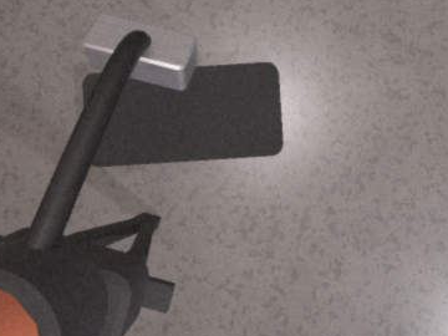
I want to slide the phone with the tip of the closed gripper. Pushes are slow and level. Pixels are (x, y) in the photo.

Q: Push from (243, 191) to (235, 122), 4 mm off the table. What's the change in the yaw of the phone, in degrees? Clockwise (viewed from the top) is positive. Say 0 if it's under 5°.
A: -19
